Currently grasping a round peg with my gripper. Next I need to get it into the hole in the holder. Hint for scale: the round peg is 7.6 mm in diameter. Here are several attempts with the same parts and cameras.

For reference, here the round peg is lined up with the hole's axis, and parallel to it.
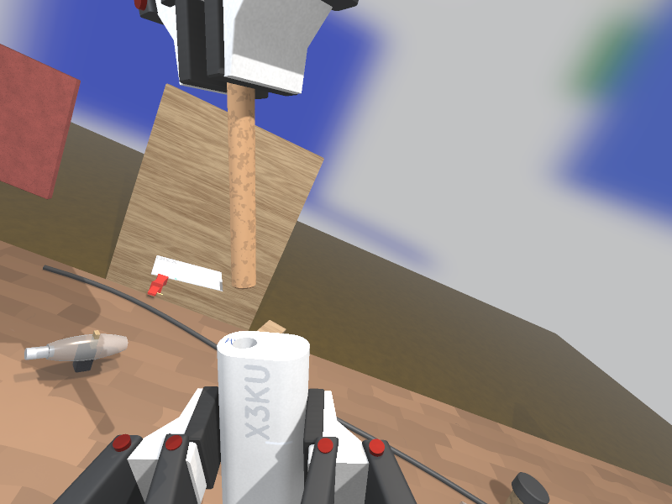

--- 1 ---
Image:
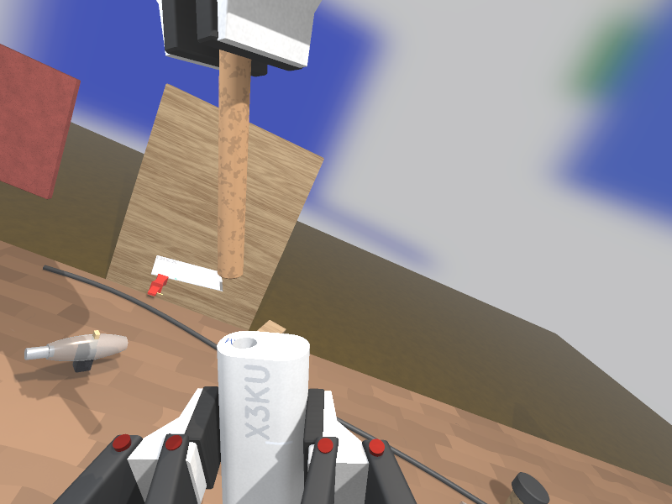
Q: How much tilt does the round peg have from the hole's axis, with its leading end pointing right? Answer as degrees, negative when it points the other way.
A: -3

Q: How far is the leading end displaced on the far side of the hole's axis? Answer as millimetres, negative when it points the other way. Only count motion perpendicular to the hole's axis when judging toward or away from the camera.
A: -3

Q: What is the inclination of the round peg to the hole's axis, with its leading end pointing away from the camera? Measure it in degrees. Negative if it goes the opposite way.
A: 9

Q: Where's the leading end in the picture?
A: [230, 274]

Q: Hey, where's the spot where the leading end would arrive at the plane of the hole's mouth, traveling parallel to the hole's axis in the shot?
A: [232, 347]
